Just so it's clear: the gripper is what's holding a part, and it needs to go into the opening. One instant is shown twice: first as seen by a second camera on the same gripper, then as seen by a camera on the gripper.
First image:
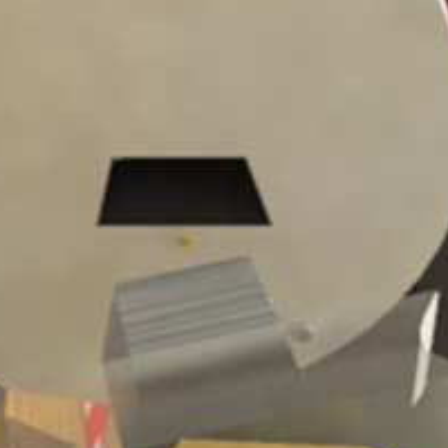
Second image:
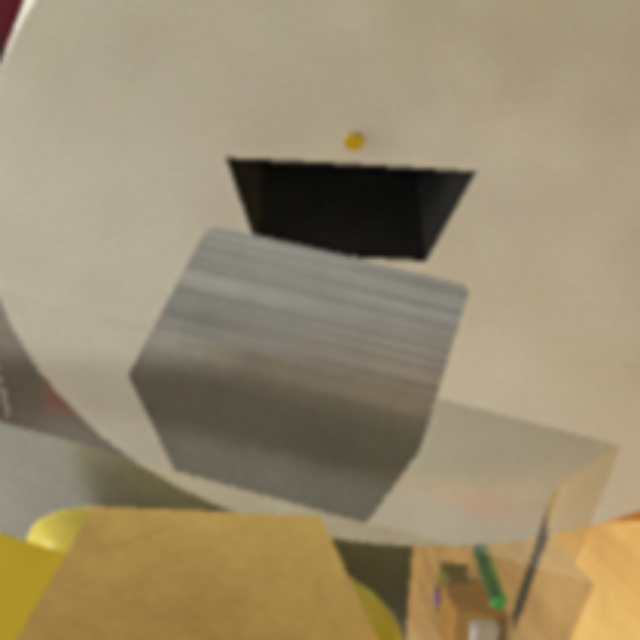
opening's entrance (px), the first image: (180, 192)
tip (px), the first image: (185, 301)
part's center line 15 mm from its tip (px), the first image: (212, 385)
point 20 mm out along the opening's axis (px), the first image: (167, 295)
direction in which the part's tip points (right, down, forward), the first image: [-0.29, -0.72, 0.63]
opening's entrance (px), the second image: (347, 211)
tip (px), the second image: (335, 297)
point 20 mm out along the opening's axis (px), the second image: (351, 345)
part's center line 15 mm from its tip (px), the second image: (285, 418)
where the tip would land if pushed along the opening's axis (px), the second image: (332, 183)
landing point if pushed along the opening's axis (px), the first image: (195, 212)
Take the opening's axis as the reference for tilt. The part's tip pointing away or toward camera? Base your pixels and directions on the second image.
toward
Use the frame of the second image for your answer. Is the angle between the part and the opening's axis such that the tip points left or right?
right
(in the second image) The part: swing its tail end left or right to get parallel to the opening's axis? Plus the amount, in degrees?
17° right
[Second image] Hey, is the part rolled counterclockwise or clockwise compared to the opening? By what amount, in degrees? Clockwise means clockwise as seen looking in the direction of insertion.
1° counterclockwise
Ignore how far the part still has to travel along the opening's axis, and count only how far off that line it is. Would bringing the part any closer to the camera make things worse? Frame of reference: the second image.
Yes
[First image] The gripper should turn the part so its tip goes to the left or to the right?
So the tip goes to the right.
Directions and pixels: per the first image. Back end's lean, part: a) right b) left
a
